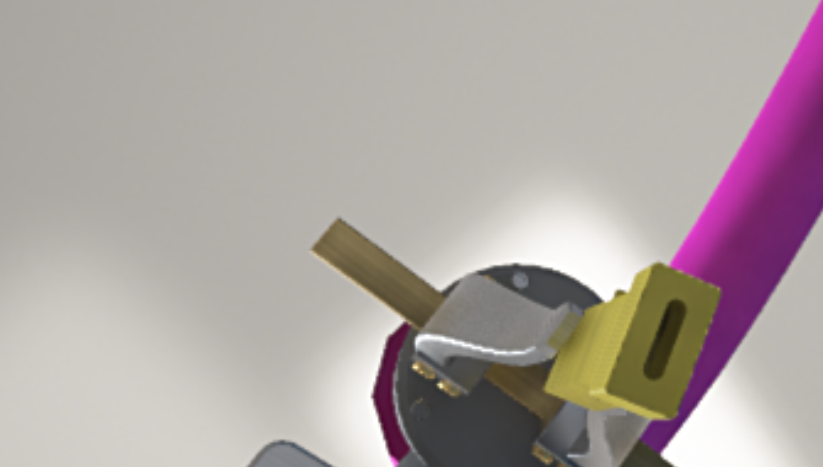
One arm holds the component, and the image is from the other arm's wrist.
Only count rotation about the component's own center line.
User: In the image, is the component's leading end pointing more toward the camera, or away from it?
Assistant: Toward
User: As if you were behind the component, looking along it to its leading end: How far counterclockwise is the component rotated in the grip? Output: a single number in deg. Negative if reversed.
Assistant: -14
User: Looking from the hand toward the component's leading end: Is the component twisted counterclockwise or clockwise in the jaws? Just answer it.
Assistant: Clockwise
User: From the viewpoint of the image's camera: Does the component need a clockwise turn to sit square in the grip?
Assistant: Yes
